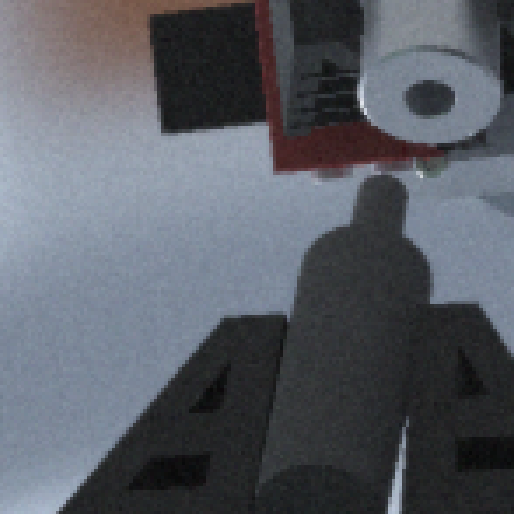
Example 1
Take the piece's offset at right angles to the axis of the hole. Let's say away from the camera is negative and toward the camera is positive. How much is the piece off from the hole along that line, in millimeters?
+1.9 mm
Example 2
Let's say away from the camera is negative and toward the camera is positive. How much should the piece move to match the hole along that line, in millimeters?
-1.9 mm
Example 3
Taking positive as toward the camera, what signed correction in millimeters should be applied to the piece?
-1.9 mm
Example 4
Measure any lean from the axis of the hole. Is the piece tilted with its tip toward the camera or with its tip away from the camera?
It's tilted 20° with its tip away from the camera.
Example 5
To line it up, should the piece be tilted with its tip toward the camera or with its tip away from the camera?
Tilt it 20° with its tip toward the camera.
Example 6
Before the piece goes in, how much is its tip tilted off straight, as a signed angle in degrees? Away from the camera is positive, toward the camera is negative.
+20°
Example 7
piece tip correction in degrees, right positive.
-4
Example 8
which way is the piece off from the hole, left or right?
left
